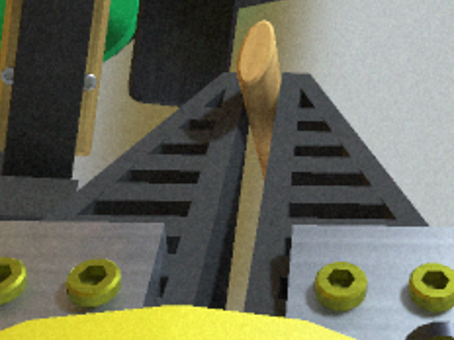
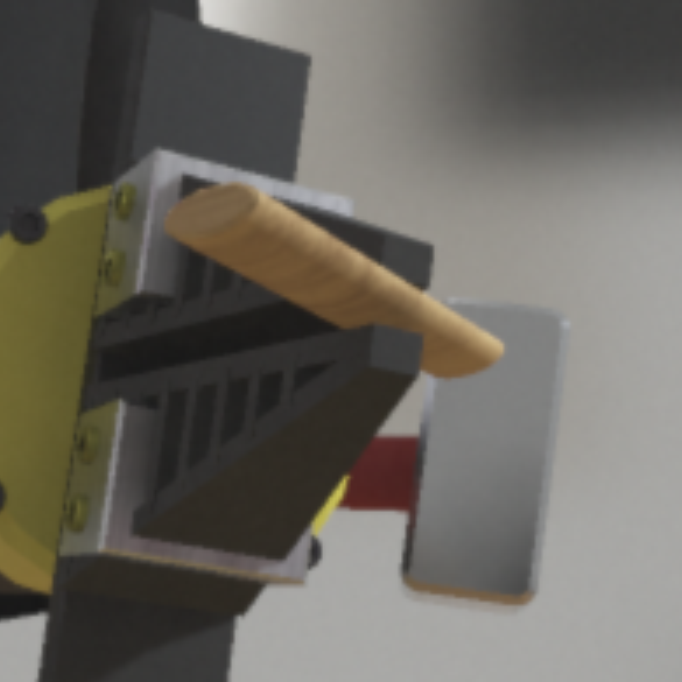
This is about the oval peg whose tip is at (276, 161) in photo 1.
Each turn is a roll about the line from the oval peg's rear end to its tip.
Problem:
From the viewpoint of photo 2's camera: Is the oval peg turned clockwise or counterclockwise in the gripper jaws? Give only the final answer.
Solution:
counterclockwise

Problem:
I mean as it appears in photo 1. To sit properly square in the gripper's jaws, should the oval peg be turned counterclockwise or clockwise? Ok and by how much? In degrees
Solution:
counterclockwise, 13°

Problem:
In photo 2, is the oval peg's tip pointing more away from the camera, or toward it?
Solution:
toward

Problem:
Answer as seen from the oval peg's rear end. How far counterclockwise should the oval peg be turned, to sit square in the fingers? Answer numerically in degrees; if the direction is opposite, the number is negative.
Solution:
13
